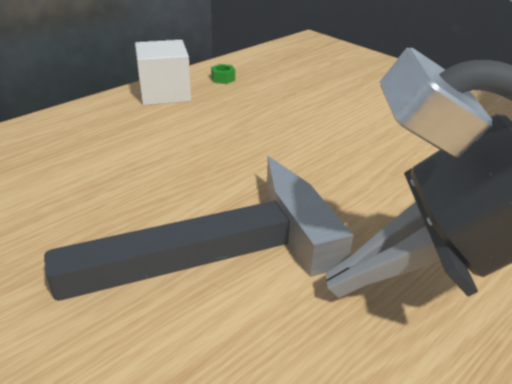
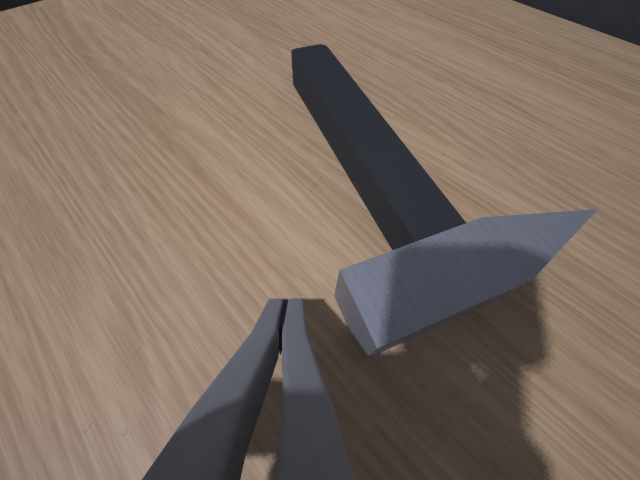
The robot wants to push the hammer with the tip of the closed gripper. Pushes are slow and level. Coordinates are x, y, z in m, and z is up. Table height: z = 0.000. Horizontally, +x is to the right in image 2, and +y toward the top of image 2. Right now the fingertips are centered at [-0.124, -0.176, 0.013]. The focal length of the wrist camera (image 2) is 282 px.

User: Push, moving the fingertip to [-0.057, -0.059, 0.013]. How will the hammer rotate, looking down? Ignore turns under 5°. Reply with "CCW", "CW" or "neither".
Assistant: CW

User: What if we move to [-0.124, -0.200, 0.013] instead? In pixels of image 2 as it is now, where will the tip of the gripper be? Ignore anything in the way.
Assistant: [281, 385]

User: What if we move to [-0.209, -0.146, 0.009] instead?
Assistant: [91, 243]

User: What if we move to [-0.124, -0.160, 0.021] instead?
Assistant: [287, 262]
